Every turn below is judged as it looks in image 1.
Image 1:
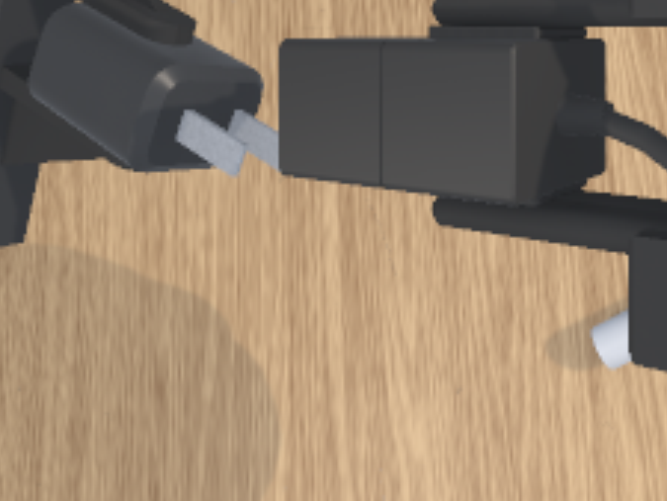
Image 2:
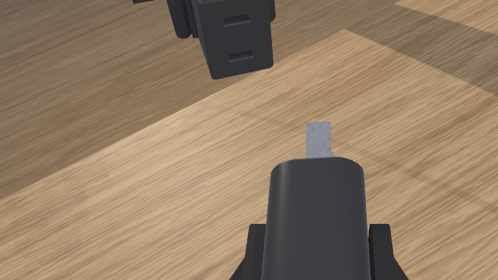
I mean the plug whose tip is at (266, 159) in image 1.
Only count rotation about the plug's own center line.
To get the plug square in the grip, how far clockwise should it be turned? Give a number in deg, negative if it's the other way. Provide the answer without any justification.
-6
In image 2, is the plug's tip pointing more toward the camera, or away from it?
away
